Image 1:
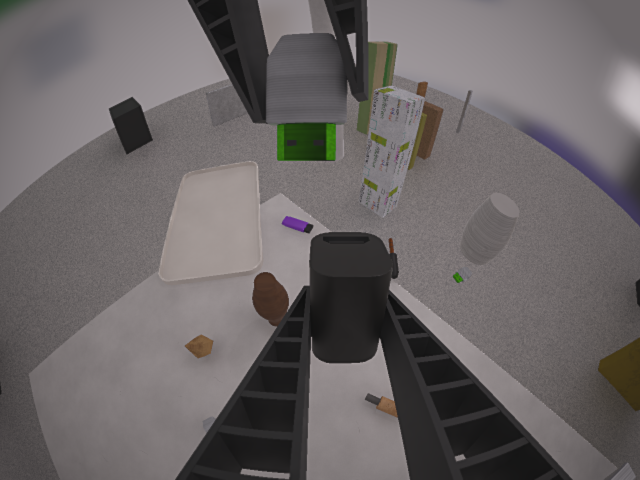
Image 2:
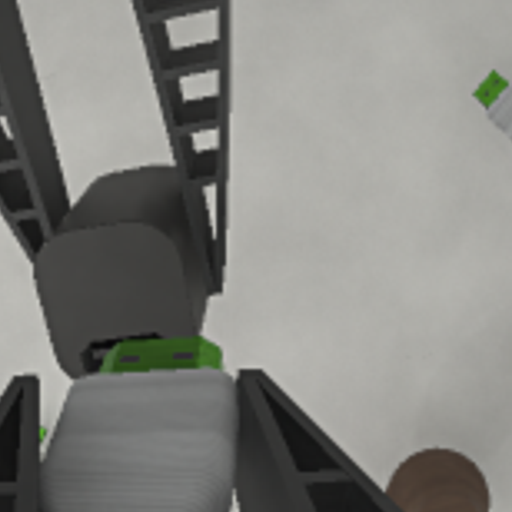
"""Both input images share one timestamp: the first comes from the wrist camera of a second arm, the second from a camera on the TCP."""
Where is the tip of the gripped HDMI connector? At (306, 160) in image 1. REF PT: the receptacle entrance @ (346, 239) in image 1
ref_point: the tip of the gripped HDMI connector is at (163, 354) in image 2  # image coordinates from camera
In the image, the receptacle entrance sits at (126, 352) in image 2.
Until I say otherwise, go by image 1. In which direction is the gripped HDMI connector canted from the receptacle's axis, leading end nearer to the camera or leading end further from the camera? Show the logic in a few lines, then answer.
If it were straight, the gripped HDMI connector would be seen about 82° from end-on
It's seen about 88° from end-on
Its tail end leans 88 - 82 = 6° further from the camera, so its leading end points nearer to the camera
Answer: nearer

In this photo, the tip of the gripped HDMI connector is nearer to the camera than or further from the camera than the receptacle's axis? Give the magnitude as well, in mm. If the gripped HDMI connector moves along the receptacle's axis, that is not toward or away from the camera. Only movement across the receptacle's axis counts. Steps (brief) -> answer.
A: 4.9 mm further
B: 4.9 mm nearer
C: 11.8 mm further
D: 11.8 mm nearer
Image 1: leading end at (306, 160), receptacle at (346, 239)
Image 2: leading end at (163, 354), receptacle at (126, 352)
Let g be the gap along the axis, d the offset away from image 1's camera, and s the offset to the right in image 1
s ≈ -11.2 mm
In image 1 it looks 18.5 mm out along the axis: 0.9 g + 0.43 d + 0.03 s = 18.5
In image 2 it looks -1.4 mm out along the axis: 0.47 g + 0.77 d + 0.43 s = -1.4
Solving: g = 26.6 mm, d = -11.8 mm
Answer: D

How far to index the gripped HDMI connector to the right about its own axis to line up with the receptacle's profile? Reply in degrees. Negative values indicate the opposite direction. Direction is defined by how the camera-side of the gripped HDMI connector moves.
4

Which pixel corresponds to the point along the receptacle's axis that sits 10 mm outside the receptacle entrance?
(347, 209)

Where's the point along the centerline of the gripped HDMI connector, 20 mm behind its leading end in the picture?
(306, 79)

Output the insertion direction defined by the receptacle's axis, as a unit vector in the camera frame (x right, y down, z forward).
[0.00, 0.90, 0.44]

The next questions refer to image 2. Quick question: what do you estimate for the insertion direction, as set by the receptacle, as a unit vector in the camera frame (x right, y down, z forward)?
[0.26, -0.31, 0.91]

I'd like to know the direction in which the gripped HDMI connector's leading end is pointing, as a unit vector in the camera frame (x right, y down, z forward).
[0.24, -0.42, 0.88]

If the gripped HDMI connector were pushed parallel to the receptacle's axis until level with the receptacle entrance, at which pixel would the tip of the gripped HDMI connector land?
(186, 274)

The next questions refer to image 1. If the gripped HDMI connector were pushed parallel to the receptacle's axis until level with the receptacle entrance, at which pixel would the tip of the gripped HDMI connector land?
(308, 257)
